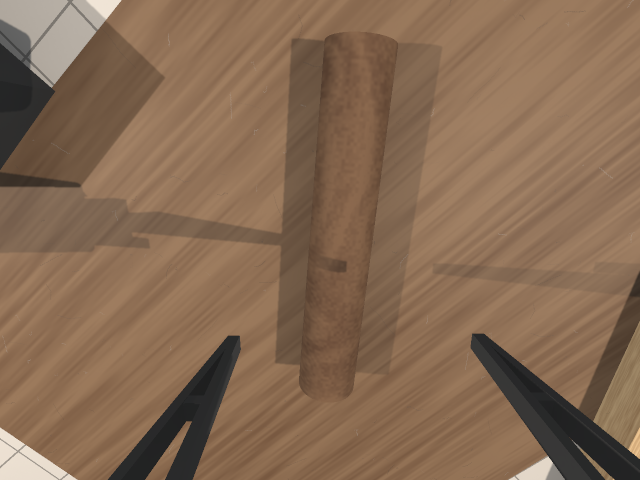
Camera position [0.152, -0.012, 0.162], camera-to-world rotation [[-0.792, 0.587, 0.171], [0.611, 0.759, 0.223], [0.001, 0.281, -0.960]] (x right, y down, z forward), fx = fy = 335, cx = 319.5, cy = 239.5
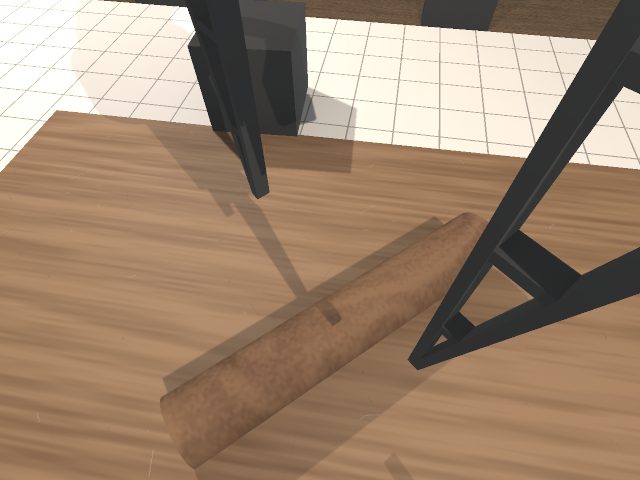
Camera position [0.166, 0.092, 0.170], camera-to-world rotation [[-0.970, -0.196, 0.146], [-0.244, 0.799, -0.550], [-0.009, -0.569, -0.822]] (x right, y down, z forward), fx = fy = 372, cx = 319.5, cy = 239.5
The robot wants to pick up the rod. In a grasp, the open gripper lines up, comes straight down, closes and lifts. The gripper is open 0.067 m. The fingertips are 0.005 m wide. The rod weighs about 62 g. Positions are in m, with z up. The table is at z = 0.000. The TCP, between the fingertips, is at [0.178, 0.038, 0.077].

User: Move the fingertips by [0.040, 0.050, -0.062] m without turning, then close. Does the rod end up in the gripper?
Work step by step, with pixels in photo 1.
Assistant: Open fingertips: [273, 381] and [401, 380]
Their height above the table: 0.016 m
Way in: clear.
The fingers overlap it by 0.013 m from their tips.
Width at the pads: 0.028 m
Once gripped, the pads press on it about 5° from head-on.
Weight: about 62 g
Center of mass: [341, 237], 0.079 m horizontally from the middle of where it's gripped
The pads can hold that.
Answer: Yes.
